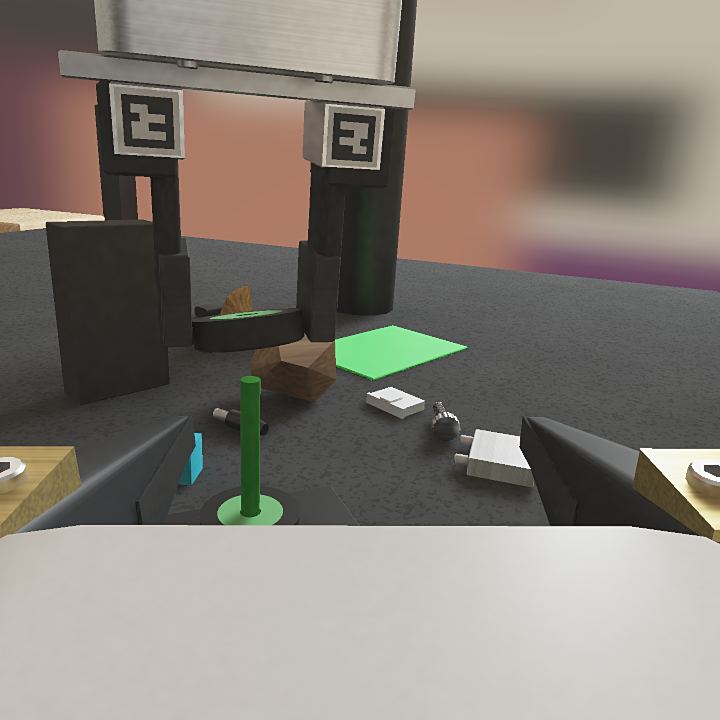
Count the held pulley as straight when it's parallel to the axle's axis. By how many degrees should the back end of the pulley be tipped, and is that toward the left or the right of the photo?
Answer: 7°, toward the right.

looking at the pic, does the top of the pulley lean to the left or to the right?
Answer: left

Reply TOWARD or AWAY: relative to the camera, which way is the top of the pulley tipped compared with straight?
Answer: AWAY

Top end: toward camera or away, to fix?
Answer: toward

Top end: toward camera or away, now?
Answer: away
